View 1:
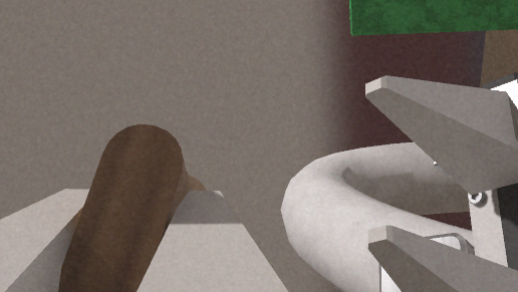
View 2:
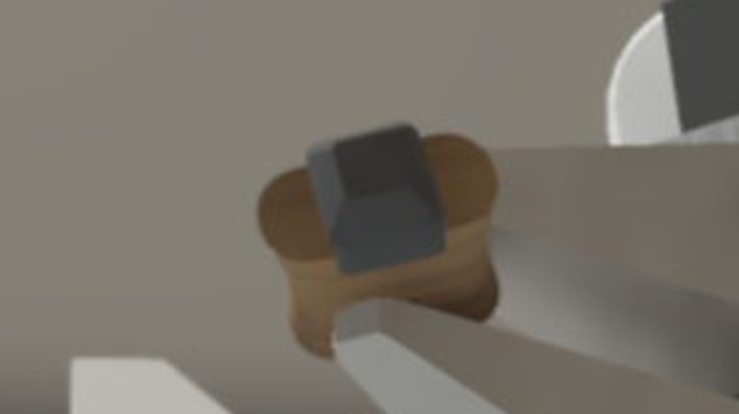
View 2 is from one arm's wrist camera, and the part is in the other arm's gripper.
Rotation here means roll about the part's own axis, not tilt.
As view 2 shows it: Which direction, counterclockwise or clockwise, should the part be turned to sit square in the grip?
clockwise
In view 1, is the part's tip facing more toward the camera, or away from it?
away
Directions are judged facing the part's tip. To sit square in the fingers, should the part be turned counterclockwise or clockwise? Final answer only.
clockwise
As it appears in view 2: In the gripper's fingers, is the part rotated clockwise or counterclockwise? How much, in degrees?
counterclockwise, 13°
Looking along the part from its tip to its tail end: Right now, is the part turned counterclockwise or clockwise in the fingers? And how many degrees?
counterclockwise, 13°
